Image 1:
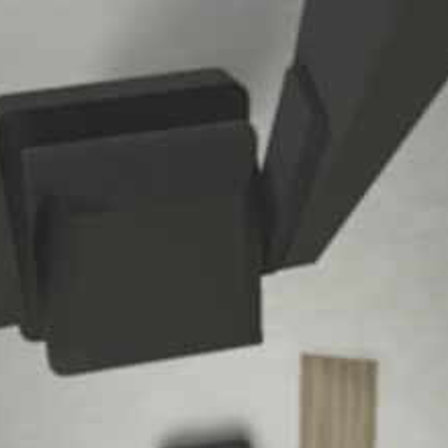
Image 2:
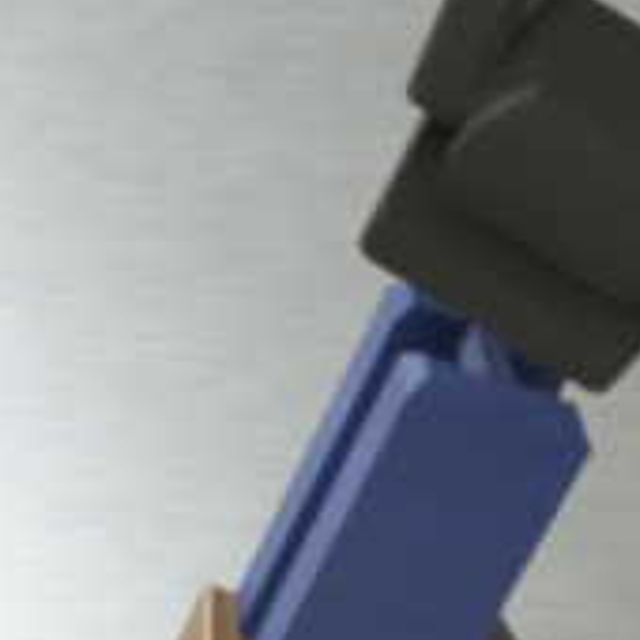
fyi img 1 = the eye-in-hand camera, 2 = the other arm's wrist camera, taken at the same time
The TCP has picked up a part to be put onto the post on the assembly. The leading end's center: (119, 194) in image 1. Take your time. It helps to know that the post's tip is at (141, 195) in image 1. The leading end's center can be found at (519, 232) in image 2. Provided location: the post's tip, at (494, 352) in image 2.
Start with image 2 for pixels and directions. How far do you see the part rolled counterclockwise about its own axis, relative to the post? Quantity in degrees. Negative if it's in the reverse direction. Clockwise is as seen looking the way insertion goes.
-17
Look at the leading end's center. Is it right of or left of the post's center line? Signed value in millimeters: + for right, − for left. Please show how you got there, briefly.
Leading end at (519, 232), post at (494, 352)
Gap along the axis ≈ 16.2 mm
Pushed straight on, it lands at (465, 334)
Its miss has a component of 33.6 px left
Scale that way ≈ 7.86 px/mm
Offset = 33.6 / 7.86 = 4.3 mm
=> -4.3
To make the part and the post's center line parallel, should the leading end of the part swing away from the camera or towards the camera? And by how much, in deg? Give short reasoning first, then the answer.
If it were straight, the part would be seen about 66° from end-on
It's seen about 46° from end-on
Its back end leans 66 - 46 = 20° towards the camera, so its leading end points away from the camera
=> Towards, 20°
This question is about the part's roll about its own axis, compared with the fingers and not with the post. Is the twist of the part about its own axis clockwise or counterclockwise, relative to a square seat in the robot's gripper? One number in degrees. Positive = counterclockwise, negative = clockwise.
-3
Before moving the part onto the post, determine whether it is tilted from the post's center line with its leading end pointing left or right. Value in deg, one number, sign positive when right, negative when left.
-8
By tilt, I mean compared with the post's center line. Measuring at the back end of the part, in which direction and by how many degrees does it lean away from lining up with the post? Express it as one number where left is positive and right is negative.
-8°
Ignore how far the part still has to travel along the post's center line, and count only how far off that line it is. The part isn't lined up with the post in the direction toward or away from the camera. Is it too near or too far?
Too far
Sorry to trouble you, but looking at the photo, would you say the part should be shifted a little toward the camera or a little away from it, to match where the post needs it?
toward
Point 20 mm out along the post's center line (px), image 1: (150, 198)
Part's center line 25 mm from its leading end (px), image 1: (156, 265)
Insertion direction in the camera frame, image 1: [-0.02, -0.04, 1.00]
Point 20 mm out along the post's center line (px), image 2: (561, 225)
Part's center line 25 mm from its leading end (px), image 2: (615, 111)
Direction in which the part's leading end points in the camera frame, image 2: [-0.39, 0.59, 0.70]
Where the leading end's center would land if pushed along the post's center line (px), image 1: (115, 191)
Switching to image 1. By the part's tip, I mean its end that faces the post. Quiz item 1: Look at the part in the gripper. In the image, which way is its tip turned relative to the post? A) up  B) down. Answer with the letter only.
A
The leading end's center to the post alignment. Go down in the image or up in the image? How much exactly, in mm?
Down, 0.5 mm
